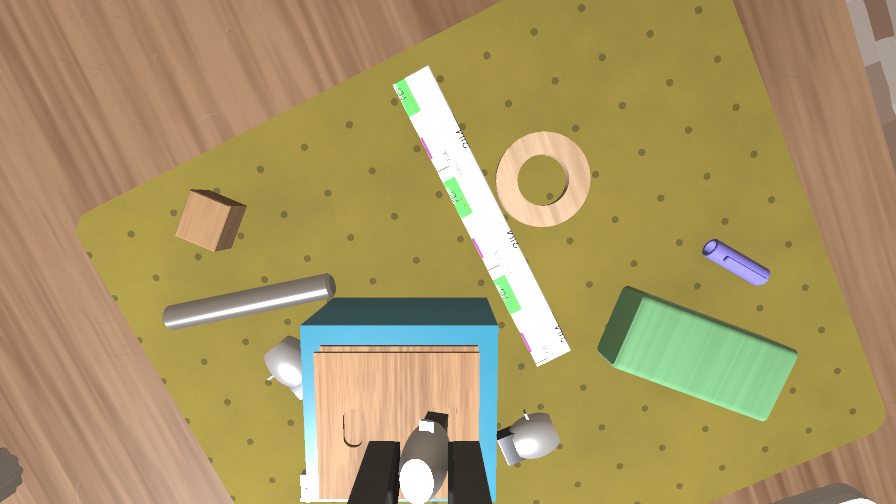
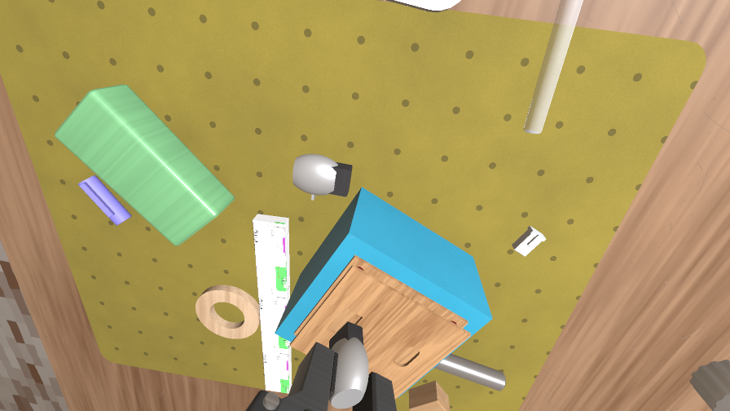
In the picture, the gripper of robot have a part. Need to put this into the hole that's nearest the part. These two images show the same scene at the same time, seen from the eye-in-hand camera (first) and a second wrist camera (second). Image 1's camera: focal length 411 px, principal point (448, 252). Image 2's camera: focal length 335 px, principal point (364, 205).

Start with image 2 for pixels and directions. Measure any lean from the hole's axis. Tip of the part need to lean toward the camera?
No
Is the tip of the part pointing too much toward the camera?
Yes
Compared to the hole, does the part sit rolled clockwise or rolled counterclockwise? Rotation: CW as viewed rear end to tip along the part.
Clockwise
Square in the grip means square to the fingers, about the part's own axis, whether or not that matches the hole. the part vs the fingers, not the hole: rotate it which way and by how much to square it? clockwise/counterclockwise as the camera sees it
counterclockwise, 3°
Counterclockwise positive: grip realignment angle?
+3°
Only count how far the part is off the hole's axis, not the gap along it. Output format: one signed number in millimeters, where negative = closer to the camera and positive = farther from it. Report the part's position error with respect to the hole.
2.0
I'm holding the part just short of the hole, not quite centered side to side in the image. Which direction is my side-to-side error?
Rightward.
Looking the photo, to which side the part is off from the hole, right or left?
Right
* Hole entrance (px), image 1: (443, 428)
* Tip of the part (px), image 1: (437, 430)
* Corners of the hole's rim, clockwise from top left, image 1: (430, 407), (456, 407), (456, 449), (431, 449)
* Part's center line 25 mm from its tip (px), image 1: (420, 472)
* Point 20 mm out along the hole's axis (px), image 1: (443, 460)
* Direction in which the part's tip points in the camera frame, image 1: [0.20, -0.12, 0.97]
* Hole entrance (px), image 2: (344, 323)
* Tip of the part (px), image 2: (345, 333)
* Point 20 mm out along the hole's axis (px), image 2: (336, 360)
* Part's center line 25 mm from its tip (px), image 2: (346, 387)
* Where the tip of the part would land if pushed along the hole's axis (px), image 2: (346, 327)
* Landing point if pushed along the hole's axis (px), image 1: (437, 425)
